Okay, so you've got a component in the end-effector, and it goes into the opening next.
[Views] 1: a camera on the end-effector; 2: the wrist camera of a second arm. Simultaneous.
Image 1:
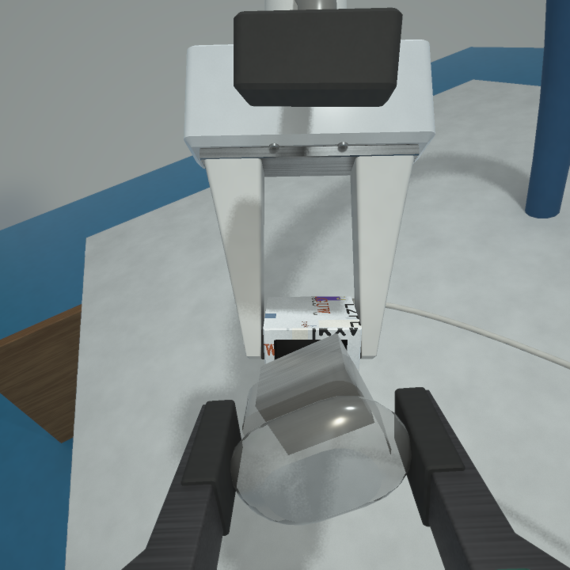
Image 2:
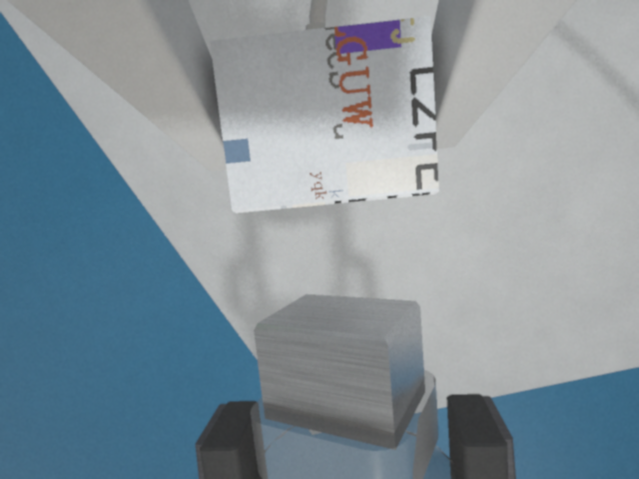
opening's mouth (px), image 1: [310, 362]
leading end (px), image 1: [311, 371]
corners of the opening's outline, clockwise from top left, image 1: [273, 339], [347, 339], [345, 384], [275, 384]
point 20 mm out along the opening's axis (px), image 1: [312, 392]
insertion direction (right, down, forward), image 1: [0.02, -0.37, 0.93]
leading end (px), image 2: [338, 311]
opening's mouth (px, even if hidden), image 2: [331, 198]
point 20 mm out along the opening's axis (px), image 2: [338, 278]
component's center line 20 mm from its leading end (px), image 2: [346, 394]
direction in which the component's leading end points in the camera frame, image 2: [-0.10, -0.98, -0.16]
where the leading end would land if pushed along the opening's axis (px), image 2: [328, 202]
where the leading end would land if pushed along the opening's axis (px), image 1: [309, 338]
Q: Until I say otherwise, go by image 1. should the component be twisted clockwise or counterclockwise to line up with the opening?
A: clockwise
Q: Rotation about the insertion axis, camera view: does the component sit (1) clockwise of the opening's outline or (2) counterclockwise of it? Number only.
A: 2
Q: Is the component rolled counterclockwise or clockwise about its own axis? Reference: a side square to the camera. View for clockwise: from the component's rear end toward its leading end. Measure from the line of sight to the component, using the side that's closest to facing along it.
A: counterclockwise
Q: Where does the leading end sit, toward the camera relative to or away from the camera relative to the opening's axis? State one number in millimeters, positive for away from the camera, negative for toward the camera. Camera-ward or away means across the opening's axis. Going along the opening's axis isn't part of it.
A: -12.6
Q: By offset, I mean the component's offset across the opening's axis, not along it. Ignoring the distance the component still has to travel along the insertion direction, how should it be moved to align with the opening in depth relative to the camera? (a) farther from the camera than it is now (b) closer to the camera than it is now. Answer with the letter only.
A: a
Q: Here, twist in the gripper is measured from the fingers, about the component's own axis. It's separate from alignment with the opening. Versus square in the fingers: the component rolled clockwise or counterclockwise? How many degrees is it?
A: 22° counterclockwise
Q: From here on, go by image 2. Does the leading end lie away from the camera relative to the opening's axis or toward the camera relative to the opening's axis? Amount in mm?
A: 12.6 mm toward
